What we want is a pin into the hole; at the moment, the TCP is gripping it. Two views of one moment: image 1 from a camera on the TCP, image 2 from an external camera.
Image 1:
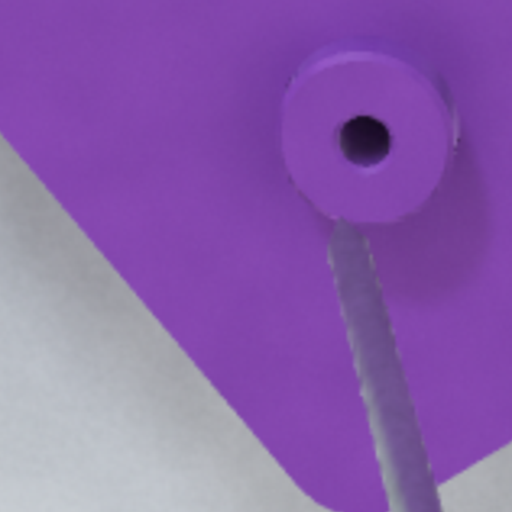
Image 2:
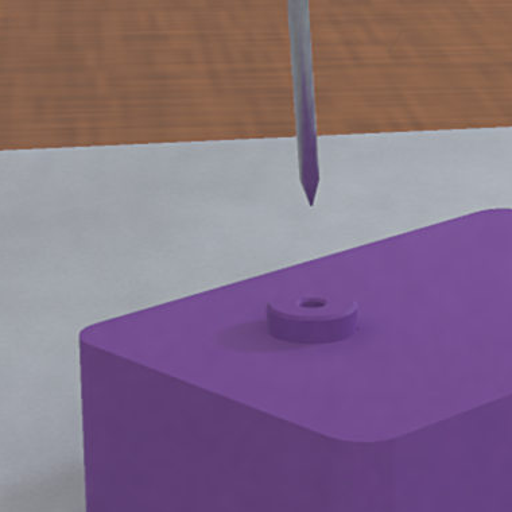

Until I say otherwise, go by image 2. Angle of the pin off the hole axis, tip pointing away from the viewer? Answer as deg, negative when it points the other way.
14
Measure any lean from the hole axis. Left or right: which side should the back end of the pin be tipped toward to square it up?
Right
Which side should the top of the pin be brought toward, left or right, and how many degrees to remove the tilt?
Right, 3°
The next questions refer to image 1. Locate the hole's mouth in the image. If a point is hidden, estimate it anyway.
[364, 143]
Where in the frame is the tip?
[340, 220]
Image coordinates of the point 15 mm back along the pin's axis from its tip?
[379, 367]
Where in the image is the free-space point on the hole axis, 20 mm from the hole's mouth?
[319, 286]
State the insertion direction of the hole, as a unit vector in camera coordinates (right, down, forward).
[0.07, -0.59, 0.81]
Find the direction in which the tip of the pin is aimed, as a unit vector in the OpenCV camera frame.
[-0.17, -0.66, 0.73]
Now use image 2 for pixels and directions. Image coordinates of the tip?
[311, 205]
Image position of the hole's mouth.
[311, 302]
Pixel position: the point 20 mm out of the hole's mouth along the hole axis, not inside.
[312, 127]
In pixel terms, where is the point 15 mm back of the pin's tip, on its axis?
[303, 82]
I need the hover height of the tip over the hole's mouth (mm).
11.3
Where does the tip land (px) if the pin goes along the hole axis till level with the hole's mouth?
[311, 302]
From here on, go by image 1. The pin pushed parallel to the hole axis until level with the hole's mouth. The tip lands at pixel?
[364, 144]
